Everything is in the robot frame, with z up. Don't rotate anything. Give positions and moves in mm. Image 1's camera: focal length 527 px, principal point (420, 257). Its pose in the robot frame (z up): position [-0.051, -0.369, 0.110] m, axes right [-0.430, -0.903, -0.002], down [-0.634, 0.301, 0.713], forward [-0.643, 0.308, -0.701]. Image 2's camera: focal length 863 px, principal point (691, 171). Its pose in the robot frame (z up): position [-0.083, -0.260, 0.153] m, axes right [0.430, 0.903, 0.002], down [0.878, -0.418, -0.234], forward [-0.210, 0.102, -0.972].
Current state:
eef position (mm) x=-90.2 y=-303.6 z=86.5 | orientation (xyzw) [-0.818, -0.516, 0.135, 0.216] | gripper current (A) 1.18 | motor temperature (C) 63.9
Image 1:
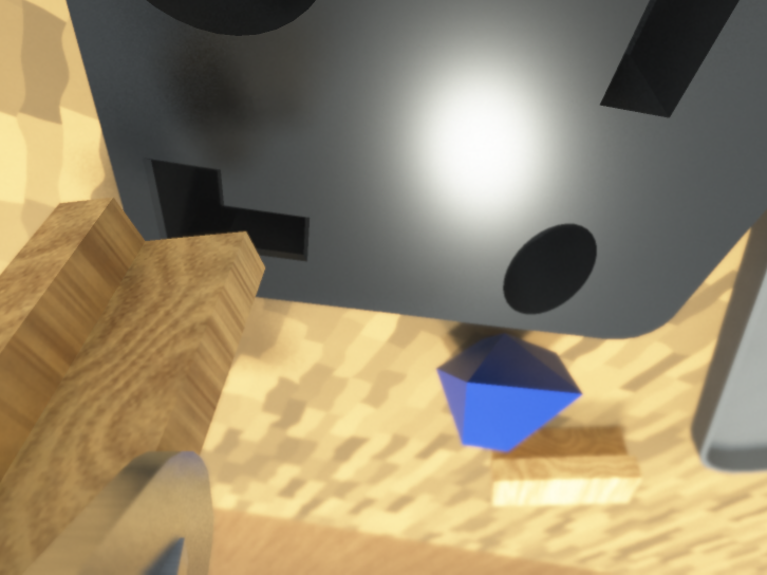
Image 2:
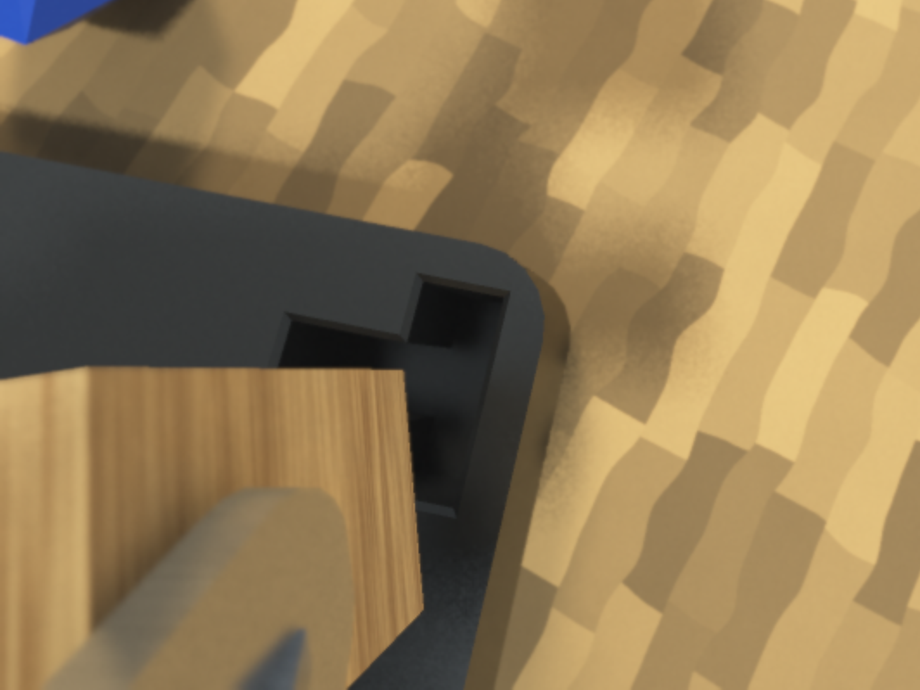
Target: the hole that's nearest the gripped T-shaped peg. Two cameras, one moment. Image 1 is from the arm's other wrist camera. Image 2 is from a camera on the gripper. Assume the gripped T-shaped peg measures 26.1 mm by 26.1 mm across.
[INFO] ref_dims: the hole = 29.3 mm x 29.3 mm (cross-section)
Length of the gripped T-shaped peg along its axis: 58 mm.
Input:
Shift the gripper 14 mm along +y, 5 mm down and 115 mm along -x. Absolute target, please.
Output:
x=-205.2 y=-289.6 z=81.5
